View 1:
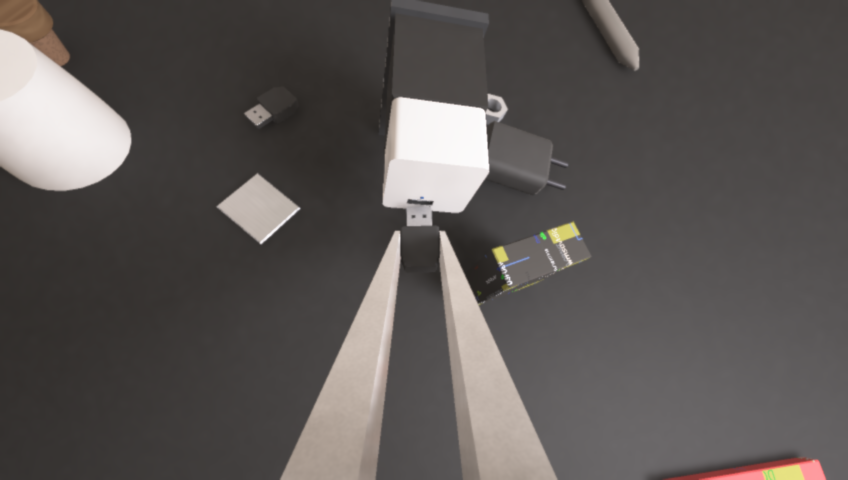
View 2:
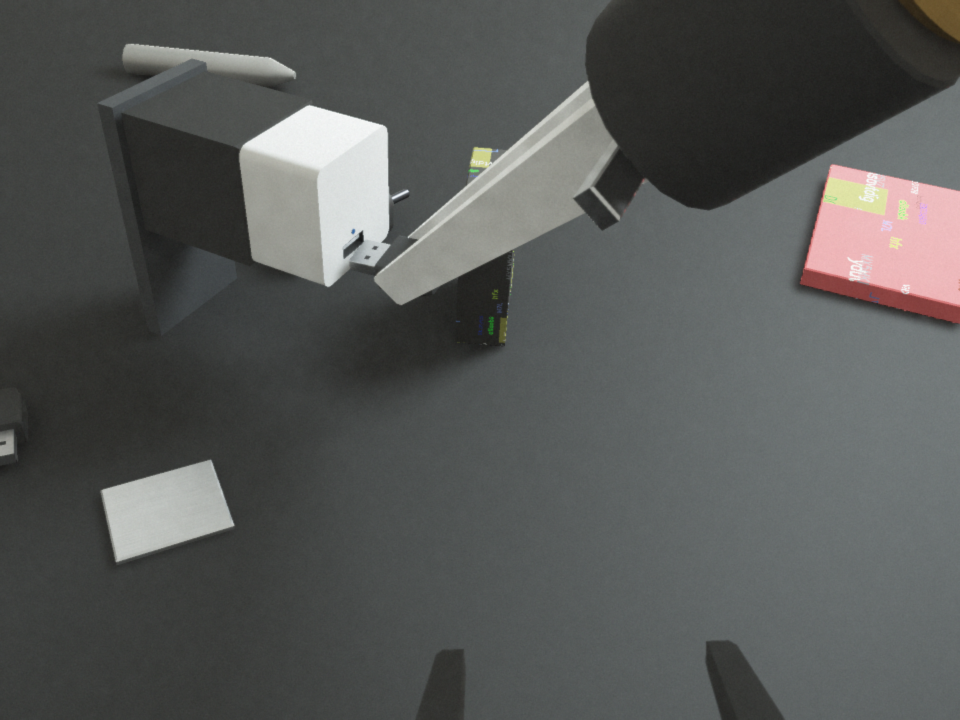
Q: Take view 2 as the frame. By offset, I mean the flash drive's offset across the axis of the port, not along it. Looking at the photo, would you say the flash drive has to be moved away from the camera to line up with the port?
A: No

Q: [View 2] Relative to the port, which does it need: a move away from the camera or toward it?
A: toward

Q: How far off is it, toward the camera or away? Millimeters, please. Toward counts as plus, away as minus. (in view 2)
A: -2.1 mm

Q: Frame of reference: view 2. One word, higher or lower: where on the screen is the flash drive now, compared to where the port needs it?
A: lower

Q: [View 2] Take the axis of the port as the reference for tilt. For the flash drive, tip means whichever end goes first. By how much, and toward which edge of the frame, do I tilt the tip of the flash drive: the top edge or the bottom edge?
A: 4.6° toward the top edge

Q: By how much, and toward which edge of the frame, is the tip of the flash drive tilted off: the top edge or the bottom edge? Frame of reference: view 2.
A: 4.6° toward the bottom edge

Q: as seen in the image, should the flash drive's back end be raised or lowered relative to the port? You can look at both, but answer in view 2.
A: it should be lowered.

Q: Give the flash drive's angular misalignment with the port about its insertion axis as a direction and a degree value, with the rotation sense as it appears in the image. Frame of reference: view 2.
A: anticlockwise 9.8 deg

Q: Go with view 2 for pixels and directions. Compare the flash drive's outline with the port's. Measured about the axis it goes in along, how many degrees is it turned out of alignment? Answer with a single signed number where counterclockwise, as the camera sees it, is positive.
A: +9.8 degrees
